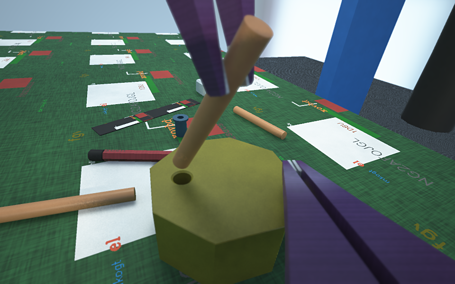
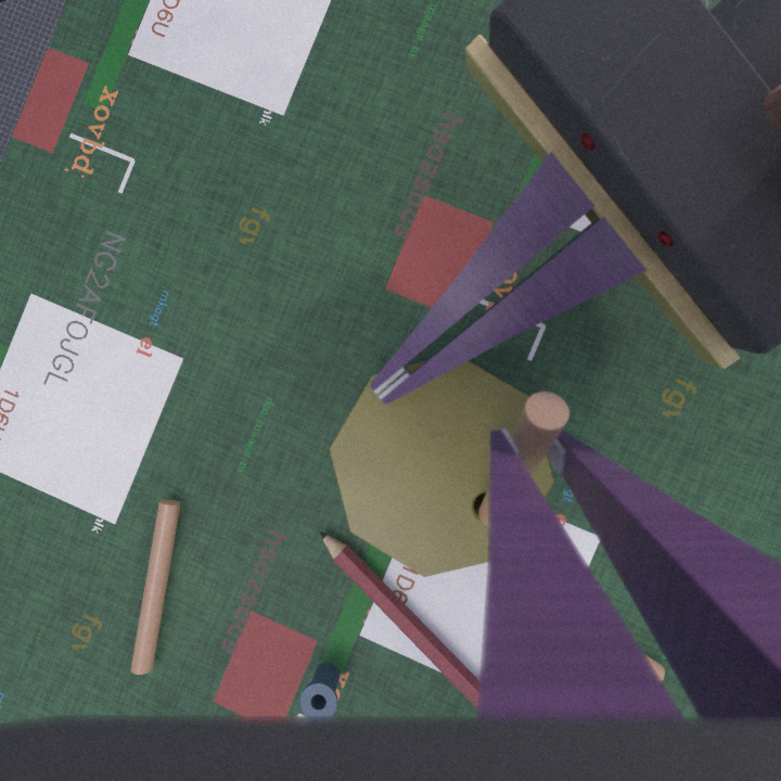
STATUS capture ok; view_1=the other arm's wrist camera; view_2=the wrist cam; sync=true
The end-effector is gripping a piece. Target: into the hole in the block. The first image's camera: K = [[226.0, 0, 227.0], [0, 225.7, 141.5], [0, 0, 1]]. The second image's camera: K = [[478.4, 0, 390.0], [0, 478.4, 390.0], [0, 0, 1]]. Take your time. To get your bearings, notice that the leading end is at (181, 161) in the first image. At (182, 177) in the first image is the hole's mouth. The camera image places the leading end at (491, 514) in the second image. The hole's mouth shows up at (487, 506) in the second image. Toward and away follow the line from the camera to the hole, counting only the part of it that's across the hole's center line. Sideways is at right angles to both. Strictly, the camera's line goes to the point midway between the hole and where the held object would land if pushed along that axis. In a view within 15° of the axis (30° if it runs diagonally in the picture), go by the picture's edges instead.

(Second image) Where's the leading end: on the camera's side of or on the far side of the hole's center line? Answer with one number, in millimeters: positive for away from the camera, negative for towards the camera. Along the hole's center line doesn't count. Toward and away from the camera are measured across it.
0.1
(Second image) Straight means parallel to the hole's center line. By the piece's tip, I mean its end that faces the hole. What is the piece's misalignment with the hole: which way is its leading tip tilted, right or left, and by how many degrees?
Left, 16 degrees
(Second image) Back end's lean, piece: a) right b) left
a
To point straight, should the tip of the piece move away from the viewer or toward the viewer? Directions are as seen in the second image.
toward
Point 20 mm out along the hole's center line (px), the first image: (180, 148)
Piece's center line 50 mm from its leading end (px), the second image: (519, 462)
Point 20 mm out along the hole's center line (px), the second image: (495, 519)
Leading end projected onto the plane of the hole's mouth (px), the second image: (487, 506)
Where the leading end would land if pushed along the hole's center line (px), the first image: (182, 177)
